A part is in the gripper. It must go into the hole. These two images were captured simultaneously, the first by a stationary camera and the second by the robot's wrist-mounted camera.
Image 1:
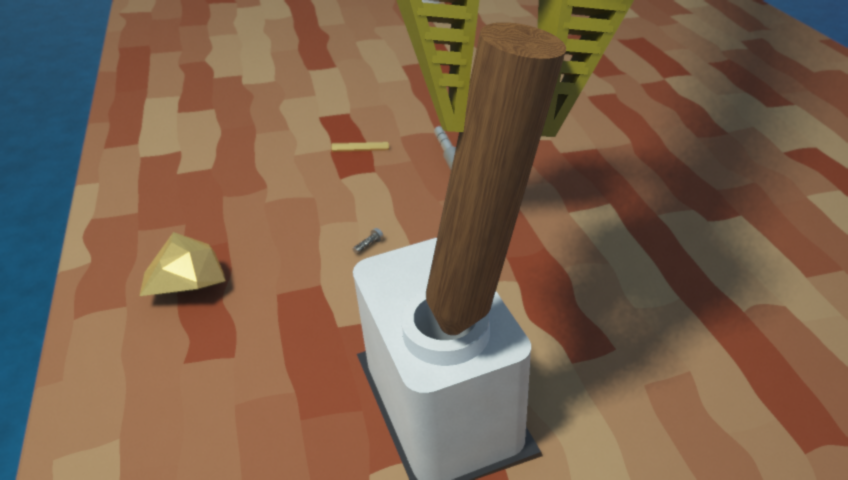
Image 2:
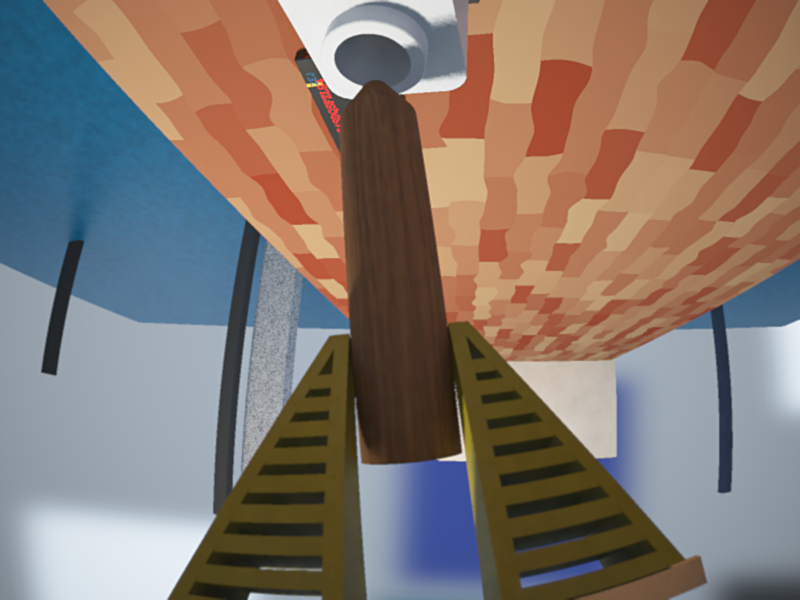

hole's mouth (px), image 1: (445, 316)
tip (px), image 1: (451, 327)
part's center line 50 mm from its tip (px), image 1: (481, 206)
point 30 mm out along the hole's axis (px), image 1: (442, 251)
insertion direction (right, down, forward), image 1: [0.06, 0.76, 0.65]
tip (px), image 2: (375, 89)
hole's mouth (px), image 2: (372, 62)
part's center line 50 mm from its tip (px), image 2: (389, 238)
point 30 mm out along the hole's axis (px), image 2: (354, 142)
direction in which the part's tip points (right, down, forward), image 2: [-0.10, -0.95, 0.28]
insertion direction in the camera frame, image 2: [0.11, -0.96, 0.26]
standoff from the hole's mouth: 3 mm
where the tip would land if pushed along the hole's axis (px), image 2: (376, 82)
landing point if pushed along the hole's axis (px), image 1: (451, 333)
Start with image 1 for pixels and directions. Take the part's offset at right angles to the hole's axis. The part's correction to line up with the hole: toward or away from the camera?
Away
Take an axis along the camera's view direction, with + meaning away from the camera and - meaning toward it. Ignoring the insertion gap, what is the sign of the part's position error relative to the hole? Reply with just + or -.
-
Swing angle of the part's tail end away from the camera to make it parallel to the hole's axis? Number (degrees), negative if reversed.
-2
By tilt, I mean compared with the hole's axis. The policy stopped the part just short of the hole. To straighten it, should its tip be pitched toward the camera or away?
Its tip should be pitched away from the camera.
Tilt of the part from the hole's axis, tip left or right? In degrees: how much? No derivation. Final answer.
left, 12°
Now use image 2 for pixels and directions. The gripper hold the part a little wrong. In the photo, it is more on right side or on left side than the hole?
Right side
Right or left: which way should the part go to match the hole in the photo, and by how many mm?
Left, 3 mm
